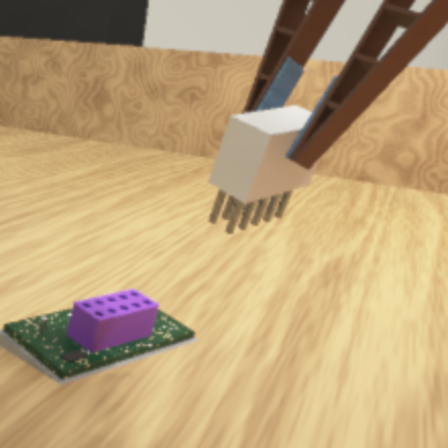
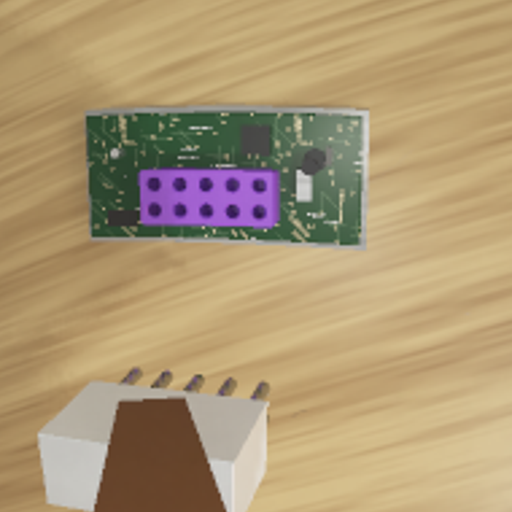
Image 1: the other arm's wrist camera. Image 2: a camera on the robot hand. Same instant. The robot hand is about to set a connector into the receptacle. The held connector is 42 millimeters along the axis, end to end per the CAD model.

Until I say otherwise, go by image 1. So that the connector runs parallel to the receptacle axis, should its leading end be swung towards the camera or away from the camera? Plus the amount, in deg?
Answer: Towards, 9°

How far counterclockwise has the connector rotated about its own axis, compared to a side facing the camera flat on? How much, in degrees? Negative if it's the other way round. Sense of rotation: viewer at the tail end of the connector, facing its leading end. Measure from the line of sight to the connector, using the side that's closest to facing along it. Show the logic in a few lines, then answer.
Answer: Across its leading end, its midline runs from [234, 212] to [257, 226]
Square to the camera, that would run from [231, 214] to [260, 224]
So it's rolled about 28° clockwise
So: -28

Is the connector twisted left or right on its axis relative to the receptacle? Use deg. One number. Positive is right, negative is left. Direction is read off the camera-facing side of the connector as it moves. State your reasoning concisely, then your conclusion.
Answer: Across its leading end, its midline runs from [234, 212] to [257, 226]
Matched to the receptacle, that would run from [234, 212] to [257, 226]
So it's rolled about 0°
So: 0

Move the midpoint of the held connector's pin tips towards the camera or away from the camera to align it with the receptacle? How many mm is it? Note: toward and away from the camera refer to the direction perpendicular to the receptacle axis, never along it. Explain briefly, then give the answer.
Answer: Leading end at [245, 219], receptacle at [117, 303]
Gap along the axis ≈ 58.1 mm
Pushed straight in, it lands at [206, 347]
Its miss has a component of 15.4 px towards the camera
Scale that way ≈ 1.0 px/mm
Offset = 15.4 / 1.0 = 15.4 mm
So: Away, 15.4 mm
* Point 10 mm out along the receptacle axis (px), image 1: [122, 283]
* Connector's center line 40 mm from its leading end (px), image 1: [282, 124]
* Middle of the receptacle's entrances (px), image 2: [205, 197]
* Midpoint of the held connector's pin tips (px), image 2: [199, 395]
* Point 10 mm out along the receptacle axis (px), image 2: [199, 200]
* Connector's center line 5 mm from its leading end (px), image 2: [192, 403]
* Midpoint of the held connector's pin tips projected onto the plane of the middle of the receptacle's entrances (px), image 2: [236, 336]

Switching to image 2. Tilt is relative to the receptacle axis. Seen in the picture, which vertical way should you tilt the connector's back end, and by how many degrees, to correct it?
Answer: Up, 7°

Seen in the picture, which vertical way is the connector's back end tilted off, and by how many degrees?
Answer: Down, 7°
